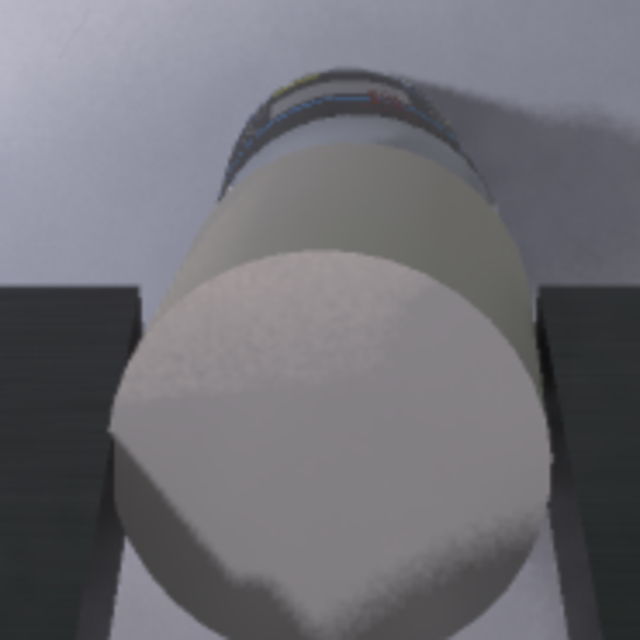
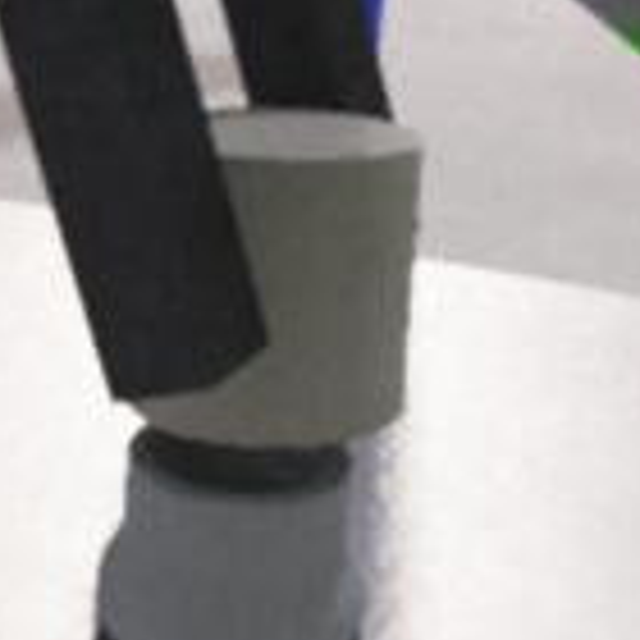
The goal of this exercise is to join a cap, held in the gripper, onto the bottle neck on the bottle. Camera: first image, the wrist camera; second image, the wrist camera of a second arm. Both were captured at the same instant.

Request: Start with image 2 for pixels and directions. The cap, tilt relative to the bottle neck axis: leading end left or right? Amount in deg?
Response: right, 3°
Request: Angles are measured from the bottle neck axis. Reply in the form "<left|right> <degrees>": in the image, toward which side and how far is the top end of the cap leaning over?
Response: left 3
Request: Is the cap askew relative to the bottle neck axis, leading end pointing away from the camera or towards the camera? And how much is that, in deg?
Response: towards, 7°
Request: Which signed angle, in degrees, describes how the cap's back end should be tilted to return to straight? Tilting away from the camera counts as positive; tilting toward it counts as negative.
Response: -7°
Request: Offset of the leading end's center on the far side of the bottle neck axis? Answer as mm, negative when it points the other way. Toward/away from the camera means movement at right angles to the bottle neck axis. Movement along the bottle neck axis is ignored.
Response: 0
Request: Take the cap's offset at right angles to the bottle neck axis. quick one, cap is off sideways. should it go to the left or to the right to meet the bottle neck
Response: to the left
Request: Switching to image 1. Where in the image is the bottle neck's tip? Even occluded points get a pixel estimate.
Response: [363, 314]
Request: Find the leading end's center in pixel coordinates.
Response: [354, 312]
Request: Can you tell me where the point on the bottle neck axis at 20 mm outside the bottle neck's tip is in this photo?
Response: [372, 379]
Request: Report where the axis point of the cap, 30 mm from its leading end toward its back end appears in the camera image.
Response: [328, 455]
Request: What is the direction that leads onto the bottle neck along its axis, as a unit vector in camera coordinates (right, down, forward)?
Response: [-0.02, -0.09, 1.00]
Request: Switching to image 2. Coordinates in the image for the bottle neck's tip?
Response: [240, 449]
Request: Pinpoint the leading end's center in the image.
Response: [264, 400]
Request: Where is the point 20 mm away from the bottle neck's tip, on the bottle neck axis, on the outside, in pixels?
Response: [254, 290]
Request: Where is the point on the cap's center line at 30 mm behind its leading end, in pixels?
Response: [276, 143]
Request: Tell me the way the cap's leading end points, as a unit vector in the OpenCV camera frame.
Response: [-0.07, 0.87, 0.49]
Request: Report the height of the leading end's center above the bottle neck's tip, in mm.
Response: 6 mm
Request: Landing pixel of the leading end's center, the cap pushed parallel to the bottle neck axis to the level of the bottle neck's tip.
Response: [260, 450]
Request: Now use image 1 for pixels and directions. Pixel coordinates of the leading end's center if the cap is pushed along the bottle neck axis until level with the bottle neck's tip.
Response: [352, 294]
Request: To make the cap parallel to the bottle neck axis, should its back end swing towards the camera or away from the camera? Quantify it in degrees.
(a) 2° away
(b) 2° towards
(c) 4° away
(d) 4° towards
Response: d
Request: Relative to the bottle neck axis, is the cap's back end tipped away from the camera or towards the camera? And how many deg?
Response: away, 4°
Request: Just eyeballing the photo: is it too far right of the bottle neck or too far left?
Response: It's too far left.
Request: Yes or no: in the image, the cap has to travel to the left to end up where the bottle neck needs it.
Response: No
